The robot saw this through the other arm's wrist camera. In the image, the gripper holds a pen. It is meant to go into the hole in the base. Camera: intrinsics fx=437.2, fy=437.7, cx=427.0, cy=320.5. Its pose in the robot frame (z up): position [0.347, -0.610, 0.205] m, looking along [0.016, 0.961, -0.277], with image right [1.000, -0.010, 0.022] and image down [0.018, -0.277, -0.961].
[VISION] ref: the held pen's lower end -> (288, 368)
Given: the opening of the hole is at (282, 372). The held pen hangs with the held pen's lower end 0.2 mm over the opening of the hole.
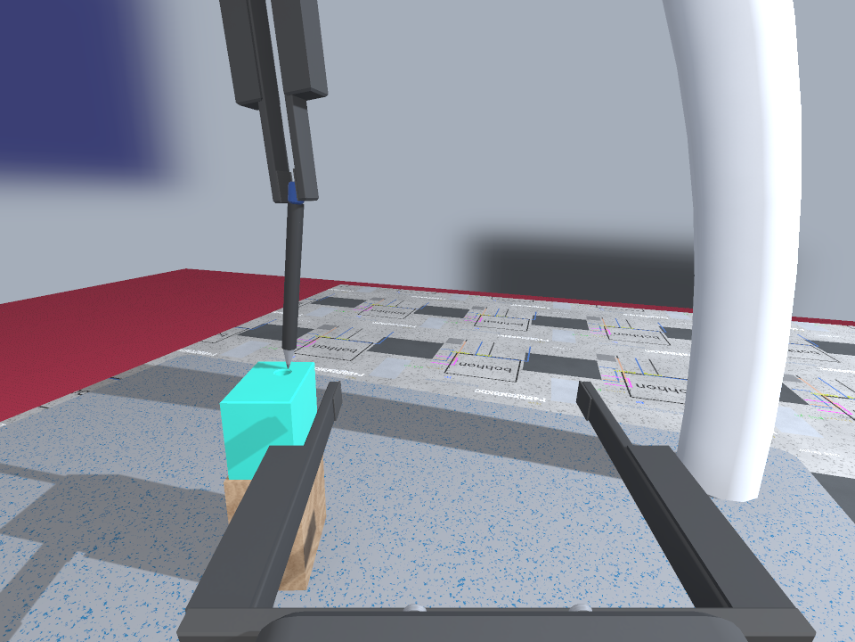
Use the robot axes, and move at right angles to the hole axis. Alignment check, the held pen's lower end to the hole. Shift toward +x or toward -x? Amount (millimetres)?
-x, 2 mm
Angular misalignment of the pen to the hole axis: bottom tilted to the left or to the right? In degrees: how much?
Left, 6°
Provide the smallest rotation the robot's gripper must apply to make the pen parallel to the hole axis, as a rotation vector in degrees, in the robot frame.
[-4, -7, 0]
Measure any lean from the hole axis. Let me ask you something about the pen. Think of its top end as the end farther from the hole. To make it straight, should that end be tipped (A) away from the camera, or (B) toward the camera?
A
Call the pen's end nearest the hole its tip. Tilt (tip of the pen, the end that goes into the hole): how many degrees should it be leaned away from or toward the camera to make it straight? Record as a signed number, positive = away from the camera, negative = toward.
-6°
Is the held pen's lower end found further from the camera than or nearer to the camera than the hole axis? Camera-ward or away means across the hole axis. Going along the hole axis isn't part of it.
Further
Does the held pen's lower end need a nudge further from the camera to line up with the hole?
No
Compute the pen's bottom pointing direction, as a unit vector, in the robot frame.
[-0.13, 0.06, -0.99]
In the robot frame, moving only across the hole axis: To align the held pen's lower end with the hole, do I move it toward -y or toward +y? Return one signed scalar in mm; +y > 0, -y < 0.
-5
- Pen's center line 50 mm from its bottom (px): (292, 282)
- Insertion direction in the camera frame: [-0.02, 0.96, 0.28]
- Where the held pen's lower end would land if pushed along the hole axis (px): (288, 368)
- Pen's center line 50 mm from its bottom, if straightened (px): (281, 279)
